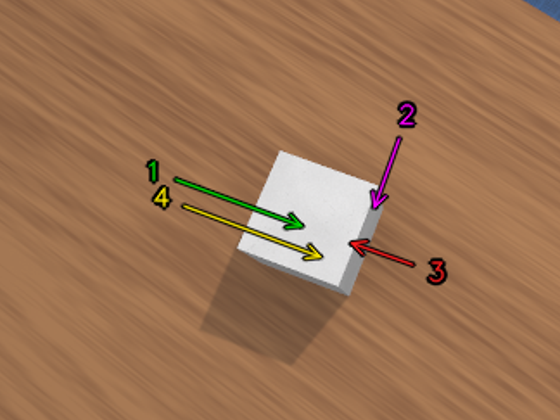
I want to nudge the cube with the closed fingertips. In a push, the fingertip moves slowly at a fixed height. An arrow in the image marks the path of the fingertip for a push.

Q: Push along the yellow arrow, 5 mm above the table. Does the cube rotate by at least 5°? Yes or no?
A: Yes
